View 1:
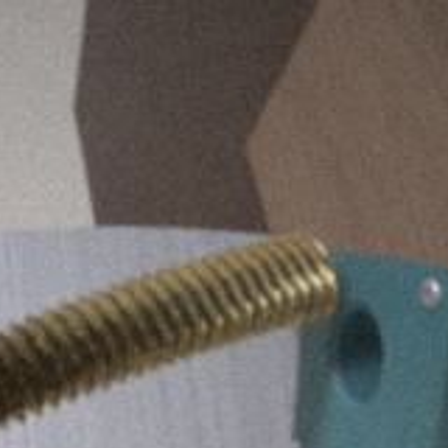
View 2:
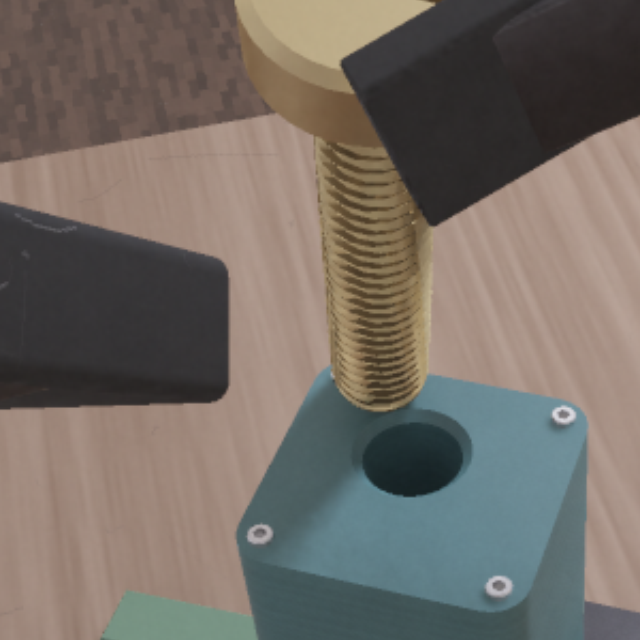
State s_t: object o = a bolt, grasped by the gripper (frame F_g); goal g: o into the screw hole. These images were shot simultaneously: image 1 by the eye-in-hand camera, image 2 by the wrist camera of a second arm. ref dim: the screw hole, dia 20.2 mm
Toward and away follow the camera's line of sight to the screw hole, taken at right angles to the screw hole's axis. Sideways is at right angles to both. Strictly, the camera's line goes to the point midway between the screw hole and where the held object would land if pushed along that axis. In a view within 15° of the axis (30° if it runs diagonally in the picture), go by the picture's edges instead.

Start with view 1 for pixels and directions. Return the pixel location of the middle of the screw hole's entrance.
x=352, y=354
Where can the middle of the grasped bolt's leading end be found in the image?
x=313, y=273
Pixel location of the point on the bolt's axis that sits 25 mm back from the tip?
x=219, y=300
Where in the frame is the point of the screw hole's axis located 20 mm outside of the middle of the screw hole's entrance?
x=267, y=348
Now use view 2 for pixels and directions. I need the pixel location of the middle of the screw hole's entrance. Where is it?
x=412, y=452
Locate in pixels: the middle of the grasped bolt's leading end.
x=380, y=370
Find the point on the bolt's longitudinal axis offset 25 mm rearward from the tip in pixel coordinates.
x=378, y=312
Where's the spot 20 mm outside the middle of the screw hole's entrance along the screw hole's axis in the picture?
x=405, y=380
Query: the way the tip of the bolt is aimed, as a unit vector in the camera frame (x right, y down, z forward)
[-0.05, 0.39, 0.92]
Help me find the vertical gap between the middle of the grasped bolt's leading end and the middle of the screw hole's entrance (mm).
4
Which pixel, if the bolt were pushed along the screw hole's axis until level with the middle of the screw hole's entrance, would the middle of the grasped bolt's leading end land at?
x=381, y=386
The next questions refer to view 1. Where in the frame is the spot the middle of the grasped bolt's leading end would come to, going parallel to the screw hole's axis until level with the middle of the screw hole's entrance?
x=330, y=275
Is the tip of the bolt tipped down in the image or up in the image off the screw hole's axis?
up
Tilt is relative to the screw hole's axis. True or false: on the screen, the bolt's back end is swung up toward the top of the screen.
False
